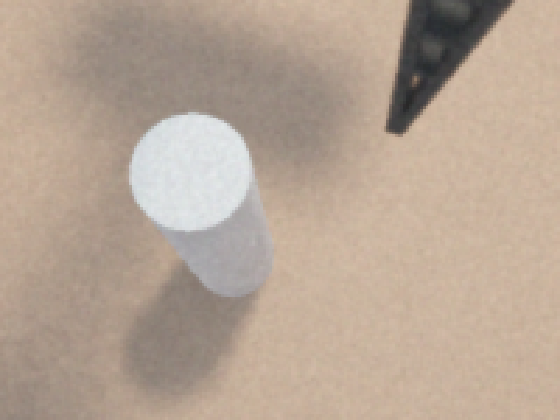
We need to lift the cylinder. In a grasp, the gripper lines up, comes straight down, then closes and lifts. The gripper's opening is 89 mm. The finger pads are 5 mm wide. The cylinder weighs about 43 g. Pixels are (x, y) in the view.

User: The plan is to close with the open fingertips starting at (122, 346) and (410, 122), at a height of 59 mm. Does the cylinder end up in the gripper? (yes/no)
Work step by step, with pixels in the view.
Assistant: Way in: clear.
The fingers overlap it by 38 mm from their tips.
They only catch its edge, so the first finger pushes it aside.
Answer: no
